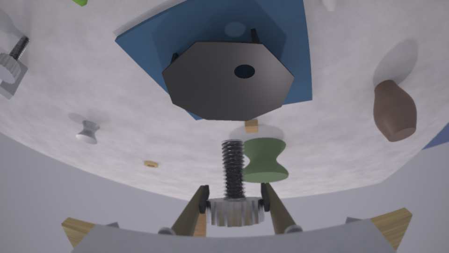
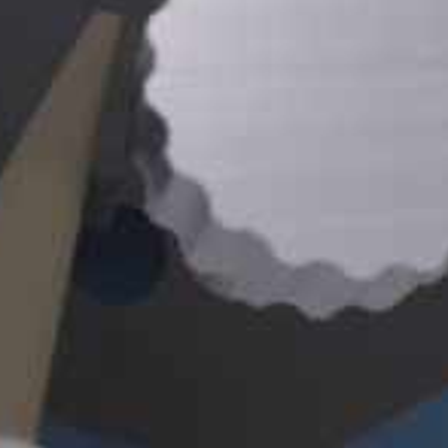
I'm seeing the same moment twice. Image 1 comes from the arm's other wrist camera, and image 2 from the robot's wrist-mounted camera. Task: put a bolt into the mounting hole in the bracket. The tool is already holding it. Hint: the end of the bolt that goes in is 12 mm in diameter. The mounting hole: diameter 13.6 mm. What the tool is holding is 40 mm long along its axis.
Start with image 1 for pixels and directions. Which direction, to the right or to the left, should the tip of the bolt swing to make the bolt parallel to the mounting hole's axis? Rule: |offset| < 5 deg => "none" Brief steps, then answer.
Tip at [232, 141]
30 mm back along its center line: [234, 200]
If it were straight, that would be at [231, 200]
The difference has a component of 2.8 px to the right
At about 2.08 px/mm, that's 2.8 / 2.08 = 1.3 mm
Its tail end leans asin(1.3 / 30) = 2° that way, so its tip points to the left
=> none

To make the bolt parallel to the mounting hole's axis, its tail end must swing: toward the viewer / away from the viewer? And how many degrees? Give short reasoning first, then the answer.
If it were straight, the bolt would be seen about 67° from end-on
It's seen about 79° from end-on
Its tail end leans 79 - 67 = 12° away from the viewer, so its tip points toward the viewer
=> 12 deg toward

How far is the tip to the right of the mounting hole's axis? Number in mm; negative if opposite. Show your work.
Tip at [232, 141], mounting hole at [244, 71]
Gap along the axis ≈ 48.3 mm
Pushed straight in, it lands at [233, 71]
Its miss has a component of 11.2 px to the left
Scale that way ≈ 1.56 px/mm
Offset = 11.2 / 1.56 = 7.2 mm
=> -7.2
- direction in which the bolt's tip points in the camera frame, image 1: [-0.03, -0.96, 0.27]
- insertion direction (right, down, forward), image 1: [0.03, -0.89, 0.46]
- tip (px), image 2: [239, 243]
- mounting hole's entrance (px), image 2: [116, 254]
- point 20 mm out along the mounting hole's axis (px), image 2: [134, 242]
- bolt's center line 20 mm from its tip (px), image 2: [286, 174]
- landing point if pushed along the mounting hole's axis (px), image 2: [168, 271]

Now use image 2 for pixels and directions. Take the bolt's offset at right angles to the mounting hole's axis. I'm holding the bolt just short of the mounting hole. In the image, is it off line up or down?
down

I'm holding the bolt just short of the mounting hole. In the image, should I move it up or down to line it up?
up
